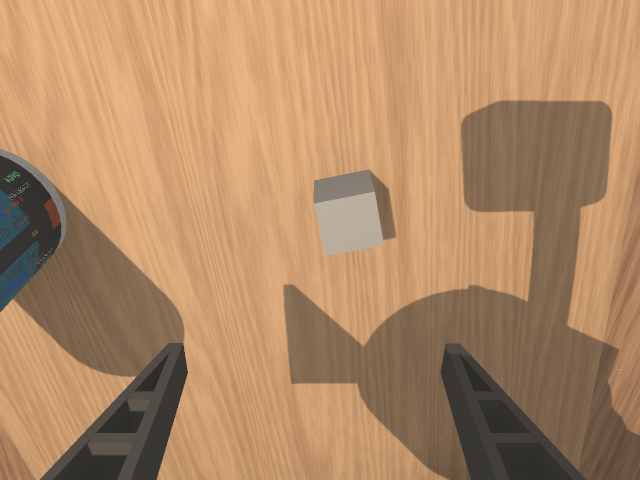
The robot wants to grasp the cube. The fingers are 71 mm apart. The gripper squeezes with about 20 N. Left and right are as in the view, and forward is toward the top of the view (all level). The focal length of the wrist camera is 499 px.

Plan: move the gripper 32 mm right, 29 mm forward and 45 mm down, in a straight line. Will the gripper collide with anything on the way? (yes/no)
no

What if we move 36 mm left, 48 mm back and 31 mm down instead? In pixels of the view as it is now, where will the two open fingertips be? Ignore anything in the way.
(124, 398) and (313, 398)

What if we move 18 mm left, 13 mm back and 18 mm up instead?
(103, 445) and (381, 445)
